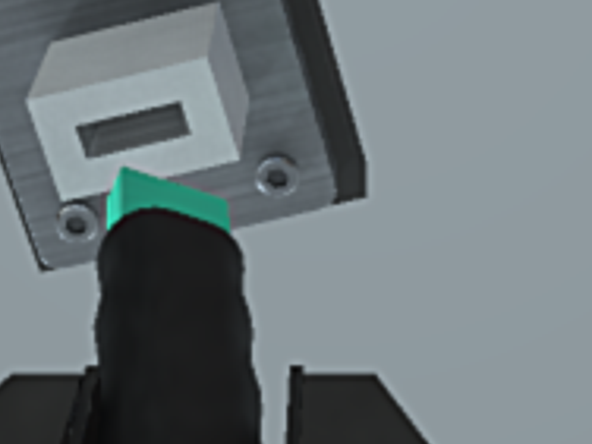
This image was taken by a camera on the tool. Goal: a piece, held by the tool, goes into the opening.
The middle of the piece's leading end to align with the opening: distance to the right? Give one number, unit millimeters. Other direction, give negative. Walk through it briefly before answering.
Leading end at (167, 197), opening at (133, 130)
Gap along the axis ≈ 9.7 mm
Pushed straight in, it lands at (178, 149)
Its miss has a component of 48.6 px to the right
Scale that way ≈ 10.35 px/mm
Offset = 48.6 / 10.35 = 4.7 mm
=> -4.7

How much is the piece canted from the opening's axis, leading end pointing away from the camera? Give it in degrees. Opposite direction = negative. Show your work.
If it were straight, the piece would be seen about 29° from end-on
It's seen about 26° from end-on
Its rear end leans 29 - 26 = 3° nearer to the camera, so its leading end points further from the camera
=> +3

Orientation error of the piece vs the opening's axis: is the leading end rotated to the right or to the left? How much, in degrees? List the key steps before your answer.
Leading end at (167, 197)
30 mm back along its center line: (175, 371)
If it were straight, that would be at (125, 385)
The difference has a component of 44.9 px to the right
At about 13.13 px/mm, that's 44.9 / 13.13 = 3.4 mm
Its rear end leans asin(3.4 / 30) = 7° that way, so its leading end points to the left
=> 7° left

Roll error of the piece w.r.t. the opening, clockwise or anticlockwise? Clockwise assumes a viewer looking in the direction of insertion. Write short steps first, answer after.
Across its leading end, its midline runs from (117, 181) to (217, 214)
Matched to the opening, that would run from (116, 212) to (219, 182)
So it's rolled about 38° clockwise
=> Clockwise

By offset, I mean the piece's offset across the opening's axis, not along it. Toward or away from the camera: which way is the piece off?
Away from the camera

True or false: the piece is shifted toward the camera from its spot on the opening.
False
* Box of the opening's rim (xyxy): [74, 100, 191, 159]
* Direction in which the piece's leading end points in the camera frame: [-0.10, -0.28, 0.96]
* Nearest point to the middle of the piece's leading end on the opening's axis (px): (119, 177)
